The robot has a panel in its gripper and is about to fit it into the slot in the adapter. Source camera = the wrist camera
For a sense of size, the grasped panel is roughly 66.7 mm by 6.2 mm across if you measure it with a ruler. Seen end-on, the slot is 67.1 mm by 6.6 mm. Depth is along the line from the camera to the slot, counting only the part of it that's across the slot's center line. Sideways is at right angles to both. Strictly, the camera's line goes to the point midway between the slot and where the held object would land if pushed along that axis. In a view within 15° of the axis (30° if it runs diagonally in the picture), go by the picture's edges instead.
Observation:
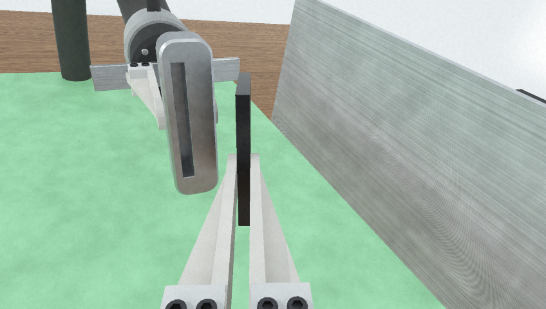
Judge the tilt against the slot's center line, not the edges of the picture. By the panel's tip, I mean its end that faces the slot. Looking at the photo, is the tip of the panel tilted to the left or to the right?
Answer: To the right.
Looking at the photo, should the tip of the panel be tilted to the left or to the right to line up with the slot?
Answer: To the left.
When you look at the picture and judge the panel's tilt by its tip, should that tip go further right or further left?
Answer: The tip should go further left.
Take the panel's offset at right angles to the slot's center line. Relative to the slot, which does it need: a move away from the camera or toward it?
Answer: toward
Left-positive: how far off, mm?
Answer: -28.6 mm
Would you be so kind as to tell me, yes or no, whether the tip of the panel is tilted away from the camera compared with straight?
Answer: Yes
